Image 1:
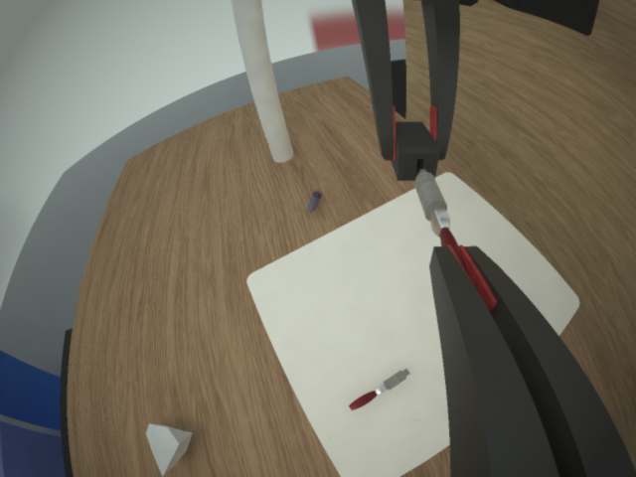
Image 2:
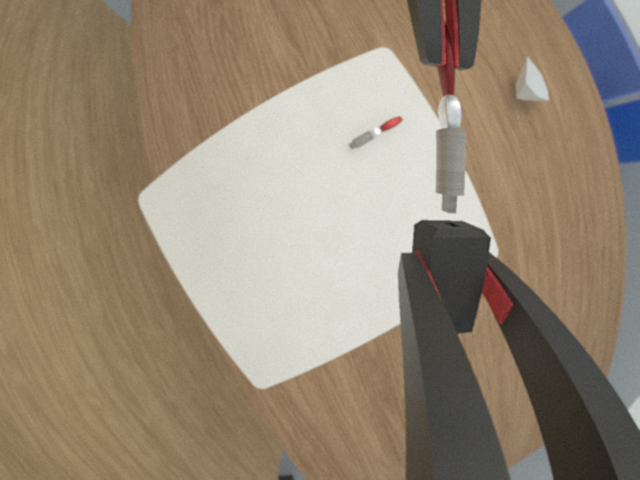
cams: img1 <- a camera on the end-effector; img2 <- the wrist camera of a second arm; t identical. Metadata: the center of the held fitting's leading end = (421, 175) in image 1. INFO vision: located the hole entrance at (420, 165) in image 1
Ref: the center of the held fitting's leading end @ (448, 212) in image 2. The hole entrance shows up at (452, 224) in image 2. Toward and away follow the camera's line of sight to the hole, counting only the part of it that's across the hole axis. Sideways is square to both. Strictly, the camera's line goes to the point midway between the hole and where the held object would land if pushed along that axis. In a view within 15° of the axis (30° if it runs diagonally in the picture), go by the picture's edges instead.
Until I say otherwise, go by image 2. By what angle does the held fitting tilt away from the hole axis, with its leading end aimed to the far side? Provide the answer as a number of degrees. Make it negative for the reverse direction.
0.0
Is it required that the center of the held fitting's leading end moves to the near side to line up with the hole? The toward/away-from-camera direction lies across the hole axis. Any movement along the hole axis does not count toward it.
Yes
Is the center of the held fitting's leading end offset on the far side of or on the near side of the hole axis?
Far side
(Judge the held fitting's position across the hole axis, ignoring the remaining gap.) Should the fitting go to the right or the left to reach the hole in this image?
The right
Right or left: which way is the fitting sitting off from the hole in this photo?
left
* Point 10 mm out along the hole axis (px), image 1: (424, 175)
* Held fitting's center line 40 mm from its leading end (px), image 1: (441, 225)
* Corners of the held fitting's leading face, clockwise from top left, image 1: (419, 169), (425, 169), (422, 180), (417, 180)
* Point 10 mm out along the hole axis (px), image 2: (453, 197)
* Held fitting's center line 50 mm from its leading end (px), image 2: (447, 84)
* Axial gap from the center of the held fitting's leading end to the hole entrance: 4.1 mm
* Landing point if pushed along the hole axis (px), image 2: (447, 222)
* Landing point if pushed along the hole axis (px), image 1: (419, 171)
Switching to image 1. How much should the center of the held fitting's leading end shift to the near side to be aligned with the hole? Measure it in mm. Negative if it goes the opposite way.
3.3
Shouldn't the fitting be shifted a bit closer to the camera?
Yes
